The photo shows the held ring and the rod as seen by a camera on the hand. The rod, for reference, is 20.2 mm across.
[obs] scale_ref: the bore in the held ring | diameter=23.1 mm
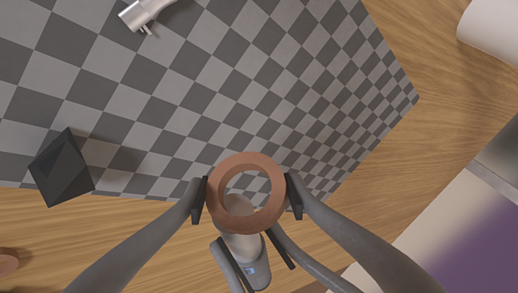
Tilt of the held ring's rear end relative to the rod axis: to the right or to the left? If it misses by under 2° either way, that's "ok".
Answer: Left
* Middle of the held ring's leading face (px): (248, 194)
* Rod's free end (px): (232, 212)
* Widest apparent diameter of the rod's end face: 44 px
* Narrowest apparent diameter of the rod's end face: 40 px
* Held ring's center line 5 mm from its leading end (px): (245, 190)
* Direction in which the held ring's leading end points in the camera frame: [0.22, 0.46, 0.86]
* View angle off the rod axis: 23°
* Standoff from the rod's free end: 13.8 mm
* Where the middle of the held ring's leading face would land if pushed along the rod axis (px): (251, 206)
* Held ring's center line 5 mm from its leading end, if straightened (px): (247, 189)
